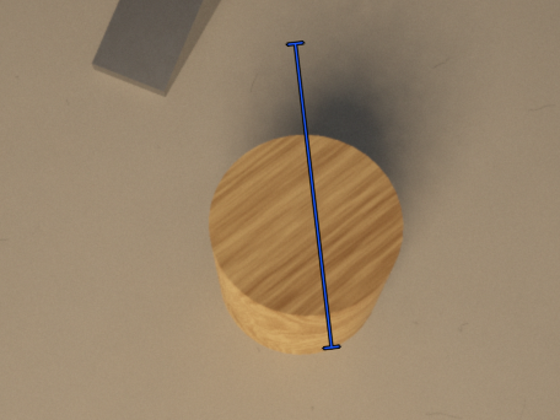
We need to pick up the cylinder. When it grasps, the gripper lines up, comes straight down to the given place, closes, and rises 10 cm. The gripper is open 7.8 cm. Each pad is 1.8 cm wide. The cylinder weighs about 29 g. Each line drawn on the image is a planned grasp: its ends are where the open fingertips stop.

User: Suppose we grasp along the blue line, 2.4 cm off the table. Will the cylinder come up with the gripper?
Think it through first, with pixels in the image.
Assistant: Open fingertips: (295, 43) and (331, 347)
Way in: clear.
The fingers overlap it by 1.3 cm from their tips.
Width at the pads: 4.0 cm
Once gripped, the pads press on it head-on.
Weight: about 29 g
Center of mass: (302, 250), 0.4 cm horizontally from the middle of where it's gripped
The pads can hold that.
Answer: Yes
